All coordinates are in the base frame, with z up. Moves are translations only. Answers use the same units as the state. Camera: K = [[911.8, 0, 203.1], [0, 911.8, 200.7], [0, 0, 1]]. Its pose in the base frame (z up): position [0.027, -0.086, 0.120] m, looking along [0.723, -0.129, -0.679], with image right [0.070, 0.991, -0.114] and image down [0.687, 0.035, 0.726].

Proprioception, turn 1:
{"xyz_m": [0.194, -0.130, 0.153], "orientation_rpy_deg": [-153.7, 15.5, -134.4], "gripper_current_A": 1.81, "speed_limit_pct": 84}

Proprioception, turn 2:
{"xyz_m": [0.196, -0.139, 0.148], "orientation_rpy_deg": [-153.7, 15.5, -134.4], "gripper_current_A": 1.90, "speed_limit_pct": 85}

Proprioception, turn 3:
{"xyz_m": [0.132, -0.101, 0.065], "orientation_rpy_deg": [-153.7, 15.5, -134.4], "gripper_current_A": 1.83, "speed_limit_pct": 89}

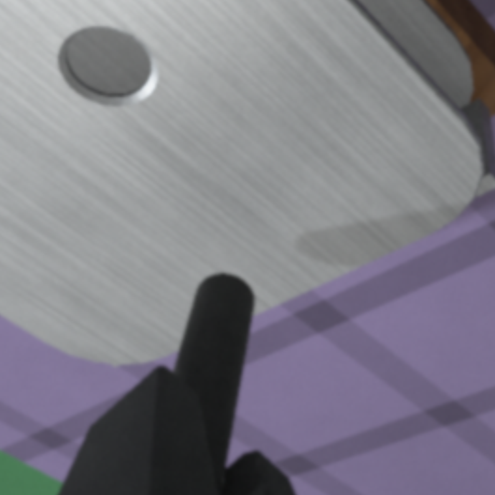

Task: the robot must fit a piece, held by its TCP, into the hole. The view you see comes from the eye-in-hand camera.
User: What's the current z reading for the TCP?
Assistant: 0.065
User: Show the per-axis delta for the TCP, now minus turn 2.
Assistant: [-0.064, 0.038, -0.083]
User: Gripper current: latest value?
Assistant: 1.83 A
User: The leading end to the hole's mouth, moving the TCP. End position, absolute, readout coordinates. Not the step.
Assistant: [0.093, -0.116, 0.056]
